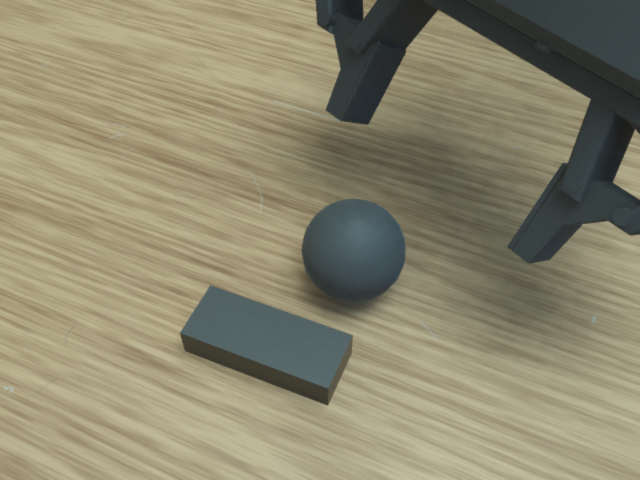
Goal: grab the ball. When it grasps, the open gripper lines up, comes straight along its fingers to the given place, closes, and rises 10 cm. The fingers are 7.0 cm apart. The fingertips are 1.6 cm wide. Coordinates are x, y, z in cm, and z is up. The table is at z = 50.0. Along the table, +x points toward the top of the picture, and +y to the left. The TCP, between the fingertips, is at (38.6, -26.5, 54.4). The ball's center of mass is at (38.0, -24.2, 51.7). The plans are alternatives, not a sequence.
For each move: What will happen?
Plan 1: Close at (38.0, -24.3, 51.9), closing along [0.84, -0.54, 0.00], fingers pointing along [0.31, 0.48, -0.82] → It's held firmly, and lifts cleanly.
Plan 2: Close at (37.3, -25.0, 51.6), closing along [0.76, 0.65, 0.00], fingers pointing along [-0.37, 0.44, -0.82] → It's held firmly, and lifts cleanly.
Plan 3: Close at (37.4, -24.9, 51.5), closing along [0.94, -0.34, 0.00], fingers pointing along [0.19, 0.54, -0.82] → It's held firmly, and lifts cleanly.
